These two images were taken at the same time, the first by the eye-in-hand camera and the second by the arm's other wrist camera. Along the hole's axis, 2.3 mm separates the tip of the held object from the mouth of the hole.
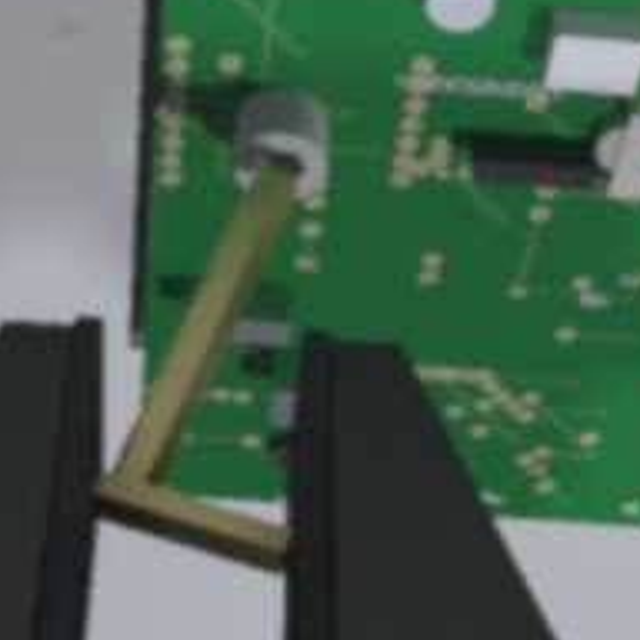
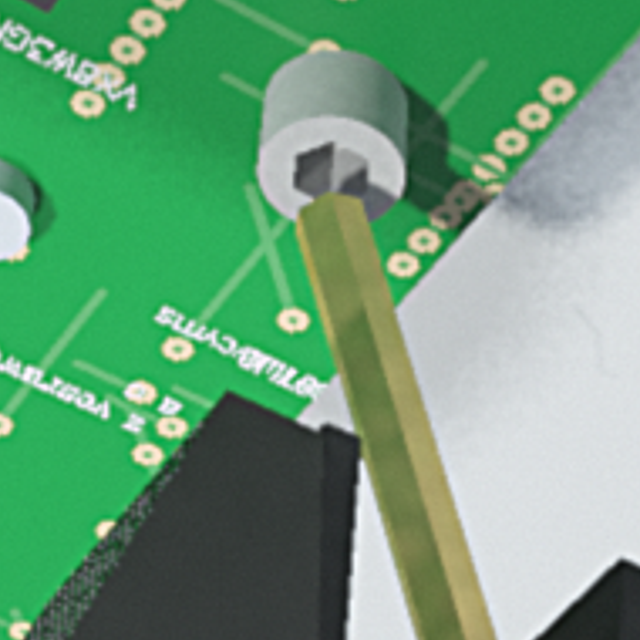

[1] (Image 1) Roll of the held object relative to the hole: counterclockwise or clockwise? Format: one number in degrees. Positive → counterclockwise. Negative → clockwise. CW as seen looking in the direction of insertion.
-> 1

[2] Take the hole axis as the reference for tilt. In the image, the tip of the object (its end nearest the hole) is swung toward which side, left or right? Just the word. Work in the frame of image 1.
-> right

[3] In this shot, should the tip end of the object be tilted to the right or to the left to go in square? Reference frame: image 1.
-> It should be tilted to the left.

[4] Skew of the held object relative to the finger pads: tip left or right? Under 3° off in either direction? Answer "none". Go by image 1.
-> Right

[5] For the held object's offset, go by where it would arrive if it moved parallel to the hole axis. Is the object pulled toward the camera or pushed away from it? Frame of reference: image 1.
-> pulled

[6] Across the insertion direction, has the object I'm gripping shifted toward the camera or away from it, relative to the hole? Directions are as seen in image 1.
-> It has shifted toward the camera.
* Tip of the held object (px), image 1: (276, 181)
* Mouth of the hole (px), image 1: (280, 167)
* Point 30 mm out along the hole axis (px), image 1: (273, 453)
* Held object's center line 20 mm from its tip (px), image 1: (194, 356)
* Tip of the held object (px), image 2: (327, 213)
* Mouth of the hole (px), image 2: (331, 174)
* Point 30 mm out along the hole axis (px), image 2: (300, 597)
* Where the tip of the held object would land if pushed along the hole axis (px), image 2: (329, 184)
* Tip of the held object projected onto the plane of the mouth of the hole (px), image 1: (277, 161)

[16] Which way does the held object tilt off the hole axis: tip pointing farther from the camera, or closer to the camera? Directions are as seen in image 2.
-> Closer

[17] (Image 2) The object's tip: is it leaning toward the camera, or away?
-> toward
